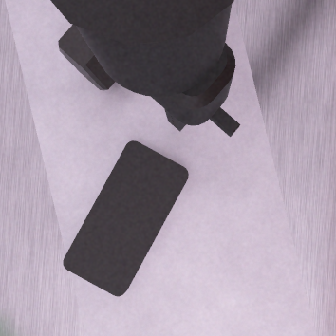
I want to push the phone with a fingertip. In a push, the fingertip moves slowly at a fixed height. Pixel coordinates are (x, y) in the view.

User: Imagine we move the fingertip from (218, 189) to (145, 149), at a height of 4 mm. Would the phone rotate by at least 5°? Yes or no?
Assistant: Yes
